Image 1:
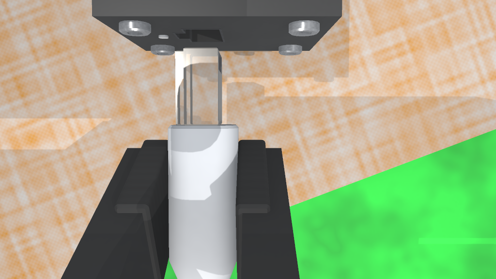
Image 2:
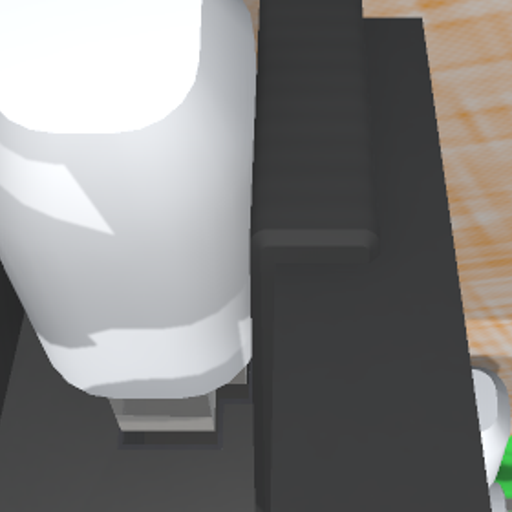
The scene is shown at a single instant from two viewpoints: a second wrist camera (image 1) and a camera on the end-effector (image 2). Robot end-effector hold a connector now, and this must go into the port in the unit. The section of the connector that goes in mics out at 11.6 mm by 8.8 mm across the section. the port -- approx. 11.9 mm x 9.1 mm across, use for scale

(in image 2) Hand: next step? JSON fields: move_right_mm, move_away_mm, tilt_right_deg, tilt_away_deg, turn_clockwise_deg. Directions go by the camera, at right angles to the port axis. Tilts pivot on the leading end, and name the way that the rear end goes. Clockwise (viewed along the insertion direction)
{"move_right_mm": -0.1, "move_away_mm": 0.1, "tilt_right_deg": 0, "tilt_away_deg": 0, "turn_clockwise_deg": 0}
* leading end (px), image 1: (204, 52)
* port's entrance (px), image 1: (204, 35)
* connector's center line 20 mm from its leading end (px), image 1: (204, 148)
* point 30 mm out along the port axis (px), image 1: (205, 180)
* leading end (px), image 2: (172, 351)
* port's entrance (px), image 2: (173, 363)
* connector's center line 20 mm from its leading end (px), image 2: (148, 252)
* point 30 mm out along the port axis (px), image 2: (136, 209)
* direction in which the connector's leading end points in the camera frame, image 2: [0.00, 0.53, 0.85]
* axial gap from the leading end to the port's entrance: 3.4 mm
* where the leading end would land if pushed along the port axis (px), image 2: (175, 364)
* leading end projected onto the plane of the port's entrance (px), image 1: (203, 35)
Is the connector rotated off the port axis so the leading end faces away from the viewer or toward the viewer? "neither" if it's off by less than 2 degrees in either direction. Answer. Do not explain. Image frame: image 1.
neither
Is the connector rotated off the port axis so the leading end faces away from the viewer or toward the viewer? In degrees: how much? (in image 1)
0.0 degrees
